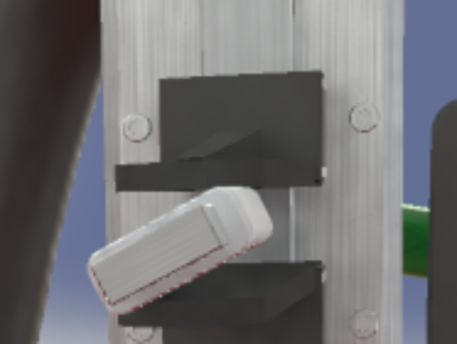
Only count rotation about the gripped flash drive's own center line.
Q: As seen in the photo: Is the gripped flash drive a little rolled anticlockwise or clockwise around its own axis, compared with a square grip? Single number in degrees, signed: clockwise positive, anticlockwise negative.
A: -26.4
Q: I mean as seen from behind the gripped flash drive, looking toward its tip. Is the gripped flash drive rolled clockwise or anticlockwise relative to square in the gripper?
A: clockwise
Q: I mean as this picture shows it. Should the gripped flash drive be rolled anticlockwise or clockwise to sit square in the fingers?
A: clockwise
